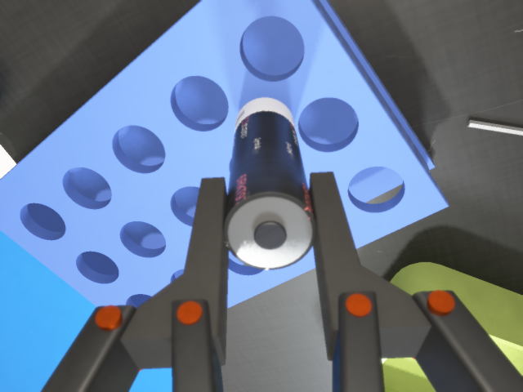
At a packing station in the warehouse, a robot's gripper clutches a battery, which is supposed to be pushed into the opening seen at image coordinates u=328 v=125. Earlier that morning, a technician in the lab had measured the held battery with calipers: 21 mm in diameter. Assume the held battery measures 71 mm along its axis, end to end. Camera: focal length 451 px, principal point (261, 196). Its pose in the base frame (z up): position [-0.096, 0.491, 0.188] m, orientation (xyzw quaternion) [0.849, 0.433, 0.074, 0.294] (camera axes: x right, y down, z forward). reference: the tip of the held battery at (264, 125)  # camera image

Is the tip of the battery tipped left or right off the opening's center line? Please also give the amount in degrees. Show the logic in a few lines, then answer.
Tip at (264, 125)
50 mm back along its center line: (268, 191)
If it were straight, that would be at (242, 206)
The difference has a component of 24.2 px right
At about 3.74 px/mm, that's 24.2 / 3.74 = 6.5 mm
Its back end leans asin(6.5 / 50) = 7° that way, so its tip points left
Final answer: left, 7°

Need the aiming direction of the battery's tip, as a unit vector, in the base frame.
[-0.01, -0.17, -0.99]

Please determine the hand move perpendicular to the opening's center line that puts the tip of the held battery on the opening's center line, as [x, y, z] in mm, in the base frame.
[14.6, 17.4, 0.0]

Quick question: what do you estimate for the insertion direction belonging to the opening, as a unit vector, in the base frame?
[0.00, 0.00, -1.00]

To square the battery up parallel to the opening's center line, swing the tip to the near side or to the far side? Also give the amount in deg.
near side, 6°

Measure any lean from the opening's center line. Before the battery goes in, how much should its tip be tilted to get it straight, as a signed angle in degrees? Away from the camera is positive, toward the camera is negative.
-6°

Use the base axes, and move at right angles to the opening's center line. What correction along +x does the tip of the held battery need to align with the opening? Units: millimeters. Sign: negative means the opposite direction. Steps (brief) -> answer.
Move right ≈ 22.6 mm, along [0.69, 0.73, 0.00]
Move to the far side ≈ -1.4 mm, along [0.73, -0.69, 0.00]
x: 22.6 × 0.69 + -1.4 × 0.73 = 14.6 mm
Final answer: 14.6
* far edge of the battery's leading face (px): (262, 152)
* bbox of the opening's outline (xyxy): [298, 97, 358, 152]
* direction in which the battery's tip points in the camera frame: [-0.01, -0.48, 0.88]
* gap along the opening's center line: 4.3 mm
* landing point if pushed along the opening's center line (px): (266, 120)
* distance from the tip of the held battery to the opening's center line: 22.7 mm
